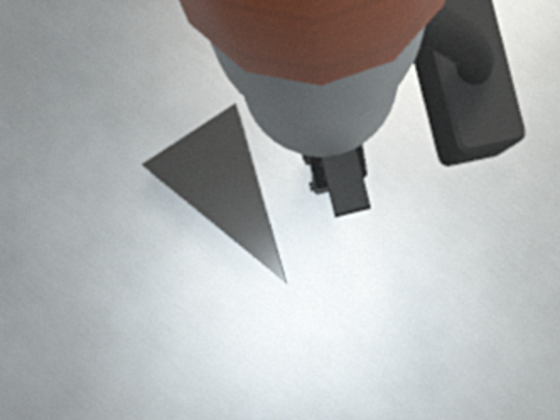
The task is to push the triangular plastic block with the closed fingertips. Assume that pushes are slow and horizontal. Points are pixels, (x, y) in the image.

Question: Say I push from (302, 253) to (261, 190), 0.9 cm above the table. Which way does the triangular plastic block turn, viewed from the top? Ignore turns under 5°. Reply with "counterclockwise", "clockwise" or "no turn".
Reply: no turn
